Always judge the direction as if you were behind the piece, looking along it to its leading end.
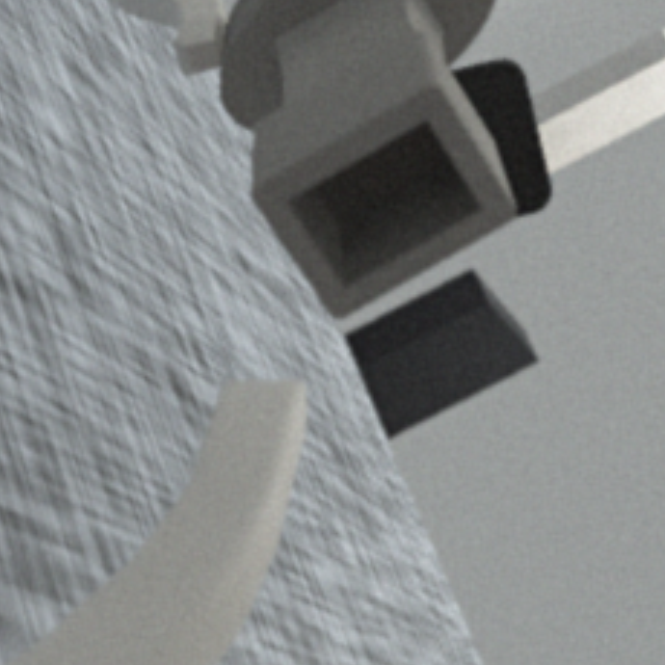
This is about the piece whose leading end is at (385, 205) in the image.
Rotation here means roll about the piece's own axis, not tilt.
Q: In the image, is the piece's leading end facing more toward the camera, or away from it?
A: toward

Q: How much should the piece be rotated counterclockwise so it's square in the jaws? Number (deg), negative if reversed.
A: +16
